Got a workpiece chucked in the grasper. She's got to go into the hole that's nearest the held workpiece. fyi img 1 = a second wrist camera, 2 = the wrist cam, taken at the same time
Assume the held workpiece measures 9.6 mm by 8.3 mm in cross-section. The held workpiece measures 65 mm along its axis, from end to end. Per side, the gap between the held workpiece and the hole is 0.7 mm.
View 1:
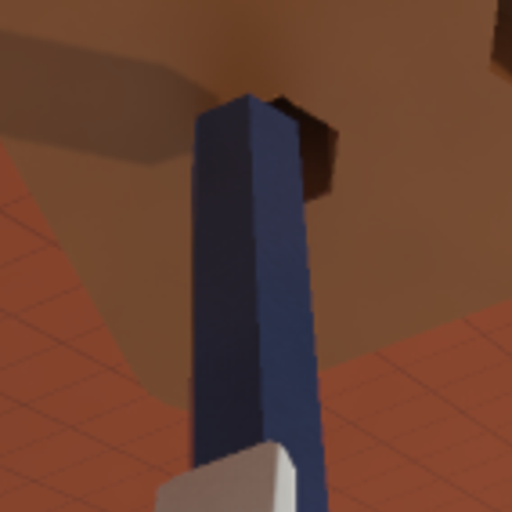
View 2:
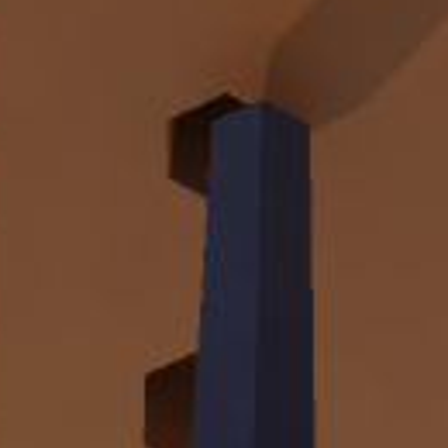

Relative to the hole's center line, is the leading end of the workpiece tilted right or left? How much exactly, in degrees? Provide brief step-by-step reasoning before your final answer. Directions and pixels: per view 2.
Leading end at (260, 147)
30 mm back along its center line: (254, 367)
If it were straight, that would be at (257, 353)
The difference has a component of 2.2 px left
At about 13.85 px/mm, that's 2.2 / 13.85 = 0.2 mm
Its tail end leans asin(0.2 / 30) = 0° that way
Answer: 0°
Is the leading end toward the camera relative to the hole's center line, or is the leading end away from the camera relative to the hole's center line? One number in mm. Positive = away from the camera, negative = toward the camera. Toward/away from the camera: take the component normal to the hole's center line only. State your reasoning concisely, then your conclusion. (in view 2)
View 2: leading end at (260, 147), hole at (225, 150)
View 1: leading end at (244, 145), hole at (275, 156)
Let g be the gap along the axis, d the offset away from view 2's camera, and s the offset to the right in view 2
s ≈ 3.0 mm
In view 2 it looks -0.4 mm out along the axis: 0.49 g + 0.87 d - 0.01 s = -0.4
In view 1 it looks -0.9 mm out along the axis: 0.5 g - 0.38 d - 0.78 s = -0.9
Solving: g = 1.8 mm, d = -1.4 mm
Answer: -1.4
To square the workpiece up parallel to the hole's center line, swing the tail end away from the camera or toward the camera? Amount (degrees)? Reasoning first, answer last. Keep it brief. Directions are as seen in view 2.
Leading end at (260, 147)
30 mm back along its center line: (254, 367)
If it were straight, that would be at (257, 353)
The difference has a component of 14.0 px away from the camera
At about 11.77 px/mm, that's 14.0 / 11.77 = 1.2 mm
Its tail end leans asin(1.2 / 30) = 2° that way, so its leading end points toward the camera
Answer: toward, 2°
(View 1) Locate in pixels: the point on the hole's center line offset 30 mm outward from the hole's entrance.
(272, 376)
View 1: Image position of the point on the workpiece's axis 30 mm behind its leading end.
(252, 361)
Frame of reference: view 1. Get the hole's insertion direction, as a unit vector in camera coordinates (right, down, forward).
[0.04, -0.34, 0.94]
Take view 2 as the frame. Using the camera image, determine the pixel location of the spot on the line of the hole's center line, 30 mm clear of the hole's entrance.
(216, 353)
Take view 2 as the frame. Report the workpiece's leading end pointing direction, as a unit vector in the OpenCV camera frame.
[0.05, -0.38, 0.92]
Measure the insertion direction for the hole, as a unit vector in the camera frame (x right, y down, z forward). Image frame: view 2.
[0.04, -0.34, 0.94]
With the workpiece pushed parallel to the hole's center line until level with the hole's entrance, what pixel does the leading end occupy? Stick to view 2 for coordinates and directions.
(260, 137)
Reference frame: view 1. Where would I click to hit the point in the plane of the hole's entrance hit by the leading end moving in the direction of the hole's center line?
(244, 134)
